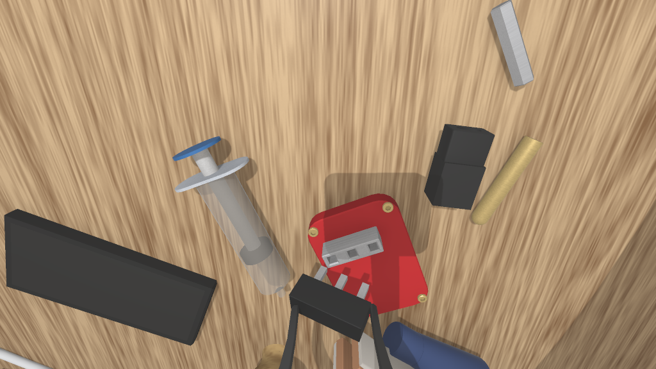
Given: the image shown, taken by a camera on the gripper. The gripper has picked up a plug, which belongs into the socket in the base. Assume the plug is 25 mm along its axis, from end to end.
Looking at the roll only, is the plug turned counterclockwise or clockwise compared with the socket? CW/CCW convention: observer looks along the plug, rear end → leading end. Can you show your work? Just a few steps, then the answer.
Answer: Across its leading end, its midline runs from (321, 267) to (369, 286)
Matched to the socket, that would run from (323, 274) to (367, 278)
So it's rolled about 26° clockwise
Answer: clockwise

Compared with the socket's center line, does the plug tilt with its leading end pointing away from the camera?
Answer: no

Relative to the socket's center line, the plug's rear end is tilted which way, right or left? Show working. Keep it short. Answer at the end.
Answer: Leading end at (344, 276)
20 mm back along its center line: (328, 308)
If it were straight, that would be at (344, 306)
The difference has a component of 17.1 px left
At about 2.09 px/mm, that's 17.1 / 2.09 = 8.2 mm
Its rear end leans asin(8.2 / 20) = 24° that way, so its leading end points right
Answer: left

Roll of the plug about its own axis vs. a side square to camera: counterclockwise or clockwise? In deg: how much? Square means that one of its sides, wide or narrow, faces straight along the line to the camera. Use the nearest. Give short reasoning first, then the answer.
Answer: Across its leading end, its midline runs from (321, 267) to (369, 286)
Square to the camera, that would run from (321, 264) to (367, 290)
So it's rolled about 14° counterclockwise
Answer: 14 deg counterclockwise

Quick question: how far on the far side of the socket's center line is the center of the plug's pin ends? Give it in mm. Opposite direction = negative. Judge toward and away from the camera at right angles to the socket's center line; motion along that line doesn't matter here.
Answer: 8.6

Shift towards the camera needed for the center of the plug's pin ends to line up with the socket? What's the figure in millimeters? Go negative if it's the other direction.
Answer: 8.6
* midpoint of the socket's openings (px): (352, 254)
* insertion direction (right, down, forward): [0.04, -0.42, 0.91]
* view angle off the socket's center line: 38 deg
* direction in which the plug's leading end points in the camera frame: [0.43, -0.55, 0.71]
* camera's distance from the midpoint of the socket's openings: 16.4 cm
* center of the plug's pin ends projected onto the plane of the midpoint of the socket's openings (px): (344, 266)
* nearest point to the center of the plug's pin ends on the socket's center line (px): (352, 263)
